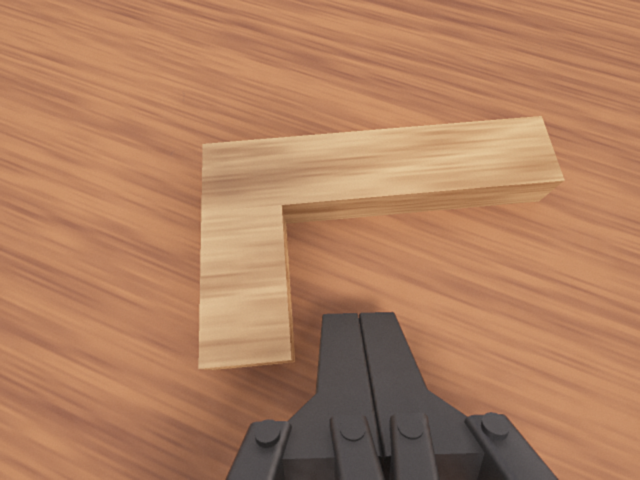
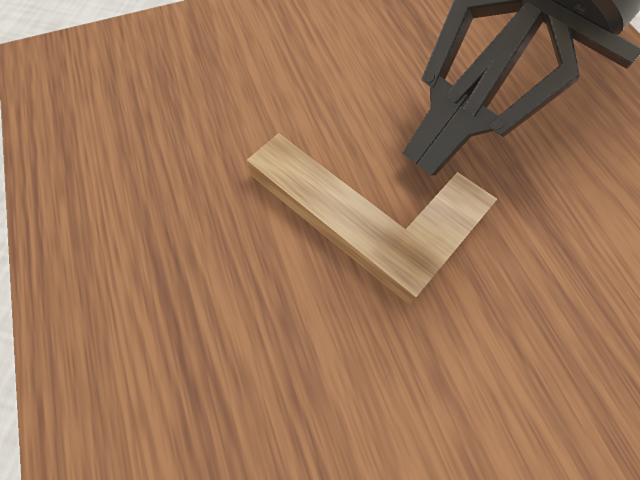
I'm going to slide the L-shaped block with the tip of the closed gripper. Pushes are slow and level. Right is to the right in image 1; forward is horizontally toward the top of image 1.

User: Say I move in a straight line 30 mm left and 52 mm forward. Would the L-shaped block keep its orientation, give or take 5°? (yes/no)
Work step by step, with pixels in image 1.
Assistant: The push goes from [358, 329] to [260, 163].
In image 1, it goes mostly up.
The center of mass is at [342, 203].
The push's line passes left of the center of mass.
Pushing up, left of the center of mass, turns it clockwise.
Answer: no
